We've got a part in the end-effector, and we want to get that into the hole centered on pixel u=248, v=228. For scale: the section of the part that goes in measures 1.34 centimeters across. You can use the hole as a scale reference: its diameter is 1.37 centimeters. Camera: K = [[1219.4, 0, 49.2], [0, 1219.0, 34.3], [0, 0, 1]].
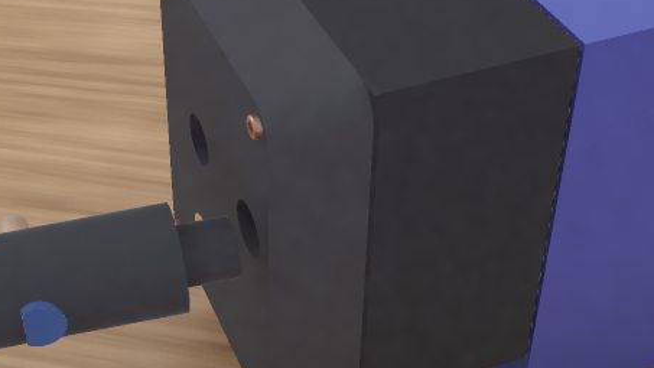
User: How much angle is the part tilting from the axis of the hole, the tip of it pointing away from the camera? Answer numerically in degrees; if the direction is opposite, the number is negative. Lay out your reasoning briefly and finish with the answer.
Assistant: If it were straight, the part would be seen about 76° from end-on
It's seen about 82° from end-on
Its rear end leans 82 - 76 = 6° further from the camera, so its tip points nearer to the camera
Answer: -6
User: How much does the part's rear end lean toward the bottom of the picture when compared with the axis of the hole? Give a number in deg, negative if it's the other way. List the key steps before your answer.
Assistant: Tip at [233, 246]
50 mm back along its center line: [2, 289]
If it were straight, that would be at [6, 304]
The difference has a component of 14.9 px toward the top of the picture
At about 4.86 px/mm, that's 14.9 / 4.86 = 3.1 mm
Its rear end leans asin(3.1 / 50) = 4° that way, so its tip points toward the bottom of the picture
Answer: -4
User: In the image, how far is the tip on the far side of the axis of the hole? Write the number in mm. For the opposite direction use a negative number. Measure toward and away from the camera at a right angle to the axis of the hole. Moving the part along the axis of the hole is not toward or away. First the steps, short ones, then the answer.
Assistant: Tip at [233, 246], hole at [248, 228]
Gap along the axis ≈ 7.3 mm
Pushed straight in, it lands at [265, 238]
Its miss has a component of 14.7 px nearer to the camera
Scale that way ≈ 1.19 px/mm
Offset = 14.7 / 1.19 = 12.4 mm
Answer: -12.4
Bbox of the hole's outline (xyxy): [237, 199, 259, 258]
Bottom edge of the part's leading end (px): [240, 276]
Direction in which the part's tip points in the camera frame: [0.98, -0.18, 0.03]
